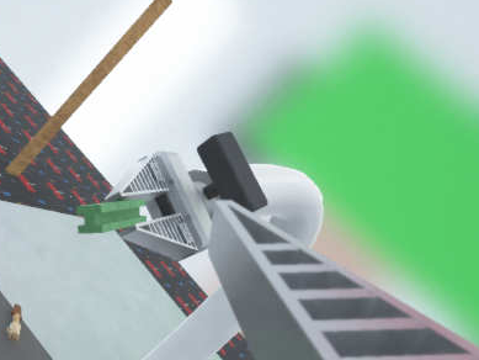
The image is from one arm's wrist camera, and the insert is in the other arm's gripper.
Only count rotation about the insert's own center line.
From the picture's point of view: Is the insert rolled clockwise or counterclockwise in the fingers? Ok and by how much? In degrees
22.6° clockwise
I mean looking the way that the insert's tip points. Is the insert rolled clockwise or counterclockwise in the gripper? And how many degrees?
22.6° counterclockwise
